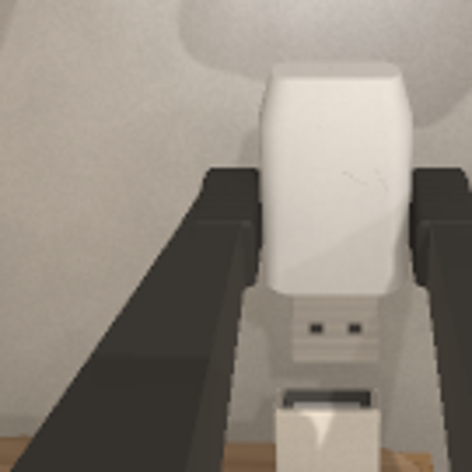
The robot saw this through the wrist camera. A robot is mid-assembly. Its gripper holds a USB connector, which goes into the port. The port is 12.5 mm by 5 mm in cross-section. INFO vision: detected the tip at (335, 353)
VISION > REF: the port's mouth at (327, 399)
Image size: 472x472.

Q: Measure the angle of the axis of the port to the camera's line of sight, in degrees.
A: 60.3
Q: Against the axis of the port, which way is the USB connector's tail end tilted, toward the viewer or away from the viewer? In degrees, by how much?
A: 9.2° toward
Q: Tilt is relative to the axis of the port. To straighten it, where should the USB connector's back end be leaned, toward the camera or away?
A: It should be leaned away from the camera.
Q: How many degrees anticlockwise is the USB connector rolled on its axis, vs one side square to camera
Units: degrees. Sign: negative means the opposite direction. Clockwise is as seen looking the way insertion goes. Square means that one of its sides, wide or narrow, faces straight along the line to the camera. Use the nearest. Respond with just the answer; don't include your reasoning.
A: 0.0
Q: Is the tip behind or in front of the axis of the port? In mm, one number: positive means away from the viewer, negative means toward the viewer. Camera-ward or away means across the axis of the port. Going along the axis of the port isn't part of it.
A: +0.3
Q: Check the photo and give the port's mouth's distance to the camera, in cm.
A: 13.6 cm
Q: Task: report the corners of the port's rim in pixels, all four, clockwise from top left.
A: (284, 390), (370, 390), (371, 407), (283, 407)
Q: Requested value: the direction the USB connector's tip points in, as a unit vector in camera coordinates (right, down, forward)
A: [0.00, 0.88, 0.48]
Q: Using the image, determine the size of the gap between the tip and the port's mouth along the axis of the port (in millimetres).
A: 7.2
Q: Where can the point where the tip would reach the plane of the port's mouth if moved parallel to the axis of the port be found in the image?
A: (335, 398)
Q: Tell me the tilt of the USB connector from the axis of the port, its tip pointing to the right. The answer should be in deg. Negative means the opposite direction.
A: -0.1
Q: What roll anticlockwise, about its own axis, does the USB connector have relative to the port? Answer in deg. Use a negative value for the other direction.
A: 0.0
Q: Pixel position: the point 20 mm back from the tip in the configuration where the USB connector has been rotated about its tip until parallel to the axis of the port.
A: (335, 218)
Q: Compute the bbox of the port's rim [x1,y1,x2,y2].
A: [283, 390, 371, 407]
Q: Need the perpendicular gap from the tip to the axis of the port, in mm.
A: 1.2
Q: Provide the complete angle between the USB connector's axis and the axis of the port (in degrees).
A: 9.2
